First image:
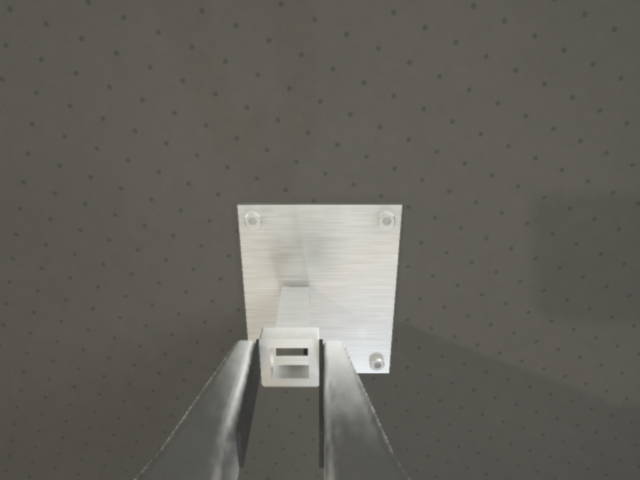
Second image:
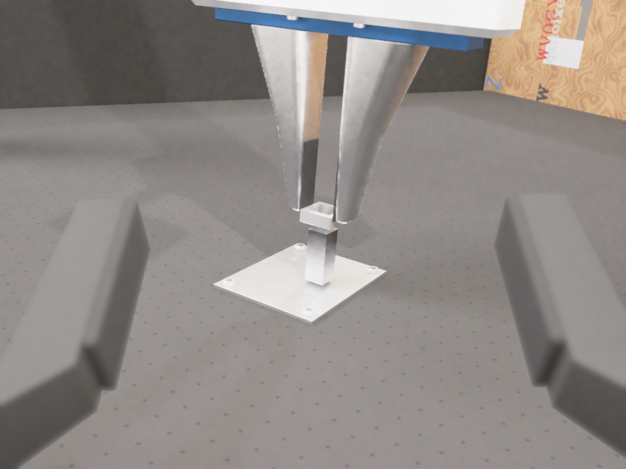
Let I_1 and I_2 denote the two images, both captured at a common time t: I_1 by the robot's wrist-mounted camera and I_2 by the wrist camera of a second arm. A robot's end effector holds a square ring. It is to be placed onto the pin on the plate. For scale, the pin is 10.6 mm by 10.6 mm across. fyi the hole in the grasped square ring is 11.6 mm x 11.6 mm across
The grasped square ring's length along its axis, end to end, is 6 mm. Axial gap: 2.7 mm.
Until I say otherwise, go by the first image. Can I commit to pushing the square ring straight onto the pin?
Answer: Yes. It's lined up and straight, so guide it straight on.
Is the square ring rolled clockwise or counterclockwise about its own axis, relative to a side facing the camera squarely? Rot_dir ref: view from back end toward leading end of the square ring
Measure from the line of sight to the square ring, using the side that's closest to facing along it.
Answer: Counterclockwise
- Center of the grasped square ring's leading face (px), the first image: (291, 350)
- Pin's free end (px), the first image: (291, 345)
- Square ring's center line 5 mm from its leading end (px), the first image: (290, 360)
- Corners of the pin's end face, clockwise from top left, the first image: (279, 335), (303, 335), (303, 355), (280, 355)
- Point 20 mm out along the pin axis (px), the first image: (287, 389)
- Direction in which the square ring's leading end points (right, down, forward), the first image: [0.00, -0.40, 0.92]
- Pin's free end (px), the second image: (323, 226)
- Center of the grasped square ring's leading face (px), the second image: (323, 221)
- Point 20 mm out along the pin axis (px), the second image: (326, 188)
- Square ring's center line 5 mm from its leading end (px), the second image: (324, 211)
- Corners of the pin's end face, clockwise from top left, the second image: (313, 226), (321, 222), (334, 226), (326, 230)
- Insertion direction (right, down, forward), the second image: [-0.08, 0.93, 0.36]
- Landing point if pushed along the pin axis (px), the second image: (323, 226)
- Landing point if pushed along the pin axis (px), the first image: (291, 345)
